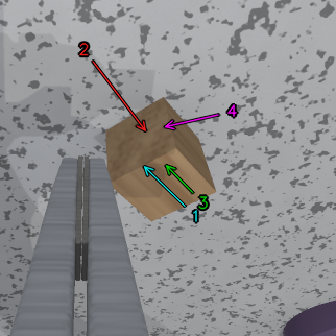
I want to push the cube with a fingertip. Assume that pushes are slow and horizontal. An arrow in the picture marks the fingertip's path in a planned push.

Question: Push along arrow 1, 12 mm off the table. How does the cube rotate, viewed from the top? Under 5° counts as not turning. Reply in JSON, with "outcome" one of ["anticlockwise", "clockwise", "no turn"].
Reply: {"outcome": "clockwise"}
